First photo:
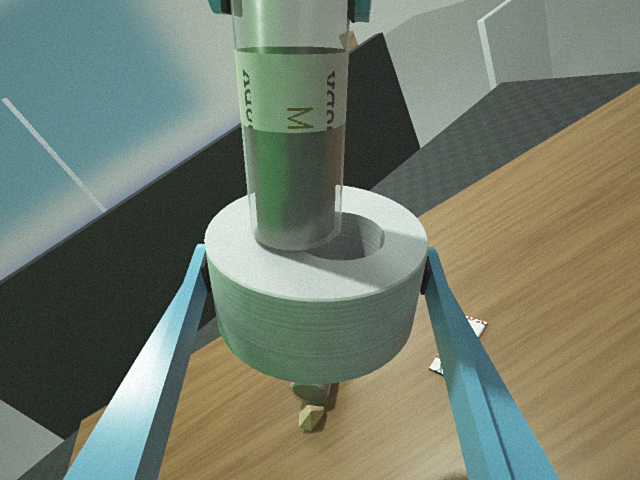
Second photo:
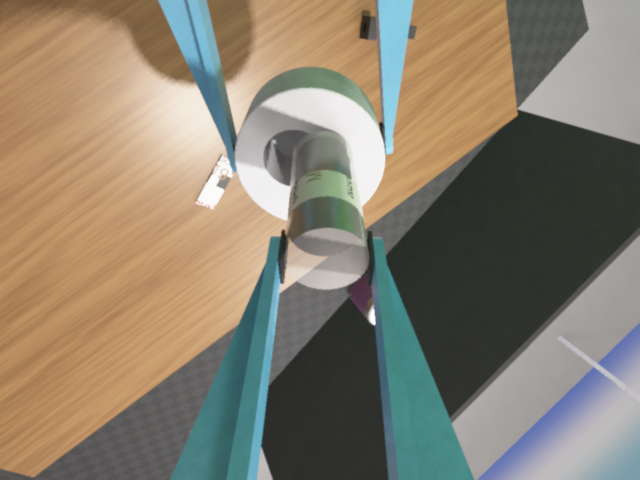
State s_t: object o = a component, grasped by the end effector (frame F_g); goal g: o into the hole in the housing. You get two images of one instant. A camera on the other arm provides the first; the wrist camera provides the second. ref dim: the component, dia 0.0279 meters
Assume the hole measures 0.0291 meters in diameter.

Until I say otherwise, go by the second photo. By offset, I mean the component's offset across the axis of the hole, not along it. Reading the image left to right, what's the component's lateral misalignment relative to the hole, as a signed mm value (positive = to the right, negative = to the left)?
+13.0 mm
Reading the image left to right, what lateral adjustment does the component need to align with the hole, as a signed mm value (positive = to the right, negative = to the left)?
-13.0 mm
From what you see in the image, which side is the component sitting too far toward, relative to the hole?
The right
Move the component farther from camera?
Yes
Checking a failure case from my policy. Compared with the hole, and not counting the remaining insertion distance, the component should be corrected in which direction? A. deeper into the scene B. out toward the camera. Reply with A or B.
A
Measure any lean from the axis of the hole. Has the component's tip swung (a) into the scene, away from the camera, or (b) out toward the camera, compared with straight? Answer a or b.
b
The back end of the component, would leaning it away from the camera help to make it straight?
No
